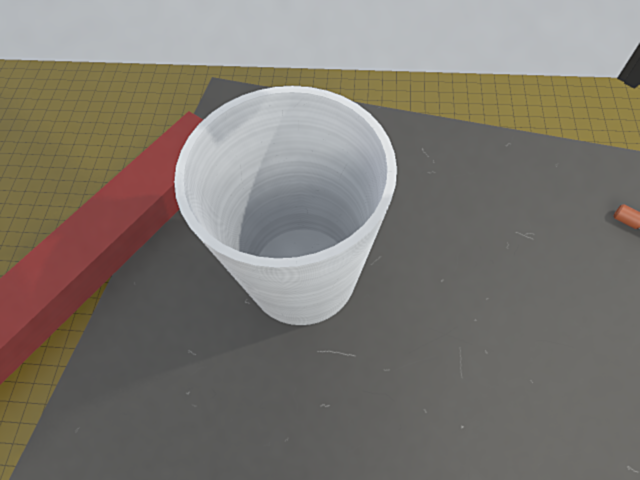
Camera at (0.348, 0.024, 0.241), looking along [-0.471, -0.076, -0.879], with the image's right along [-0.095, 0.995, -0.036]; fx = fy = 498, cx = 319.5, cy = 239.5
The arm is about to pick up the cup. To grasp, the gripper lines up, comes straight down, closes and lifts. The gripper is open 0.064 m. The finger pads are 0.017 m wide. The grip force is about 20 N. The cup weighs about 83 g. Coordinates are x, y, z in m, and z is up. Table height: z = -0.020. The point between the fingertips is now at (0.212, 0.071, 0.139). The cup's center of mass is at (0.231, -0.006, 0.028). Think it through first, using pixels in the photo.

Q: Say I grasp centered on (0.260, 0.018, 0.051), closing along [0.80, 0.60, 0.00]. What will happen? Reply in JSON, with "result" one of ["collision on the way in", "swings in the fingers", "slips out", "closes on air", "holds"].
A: Open fingertips: (302, 214) and (385, 331)
Their height above the table: 0.071 m
Way in: clear.
The fingers overlap it by 0.030 m from their tips.
Width at the pads: 0.008 m
Once gripped, the pads press on it about 10° from head-on.
Weight: about 83 g
Center of mass: (295, 233), 0.040 m horizontally from the middle of where it's gripped
The pads can hold that.
Answer: {"result": "holds"}
